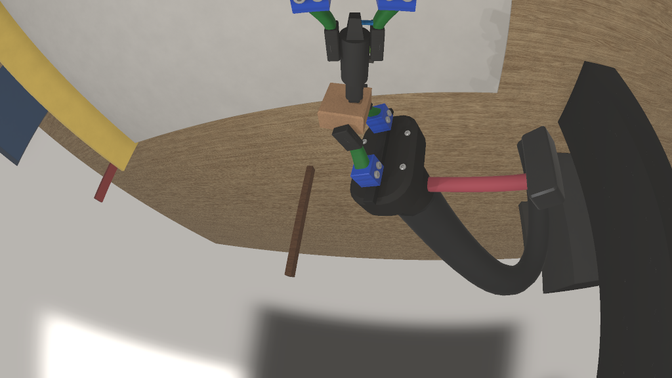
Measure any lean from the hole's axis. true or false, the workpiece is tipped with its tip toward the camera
false

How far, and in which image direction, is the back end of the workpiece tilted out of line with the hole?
2° to the right

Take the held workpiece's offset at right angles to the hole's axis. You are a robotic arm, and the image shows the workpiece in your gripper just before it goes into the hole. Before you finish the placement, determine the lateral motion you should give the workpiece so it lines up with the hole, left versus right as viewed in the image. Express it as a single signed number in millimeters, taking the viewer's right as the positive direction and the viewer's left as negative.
+1.3 mm

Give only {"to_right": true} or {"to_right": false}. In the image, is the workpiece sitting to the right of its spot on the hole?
{"to_right": false}
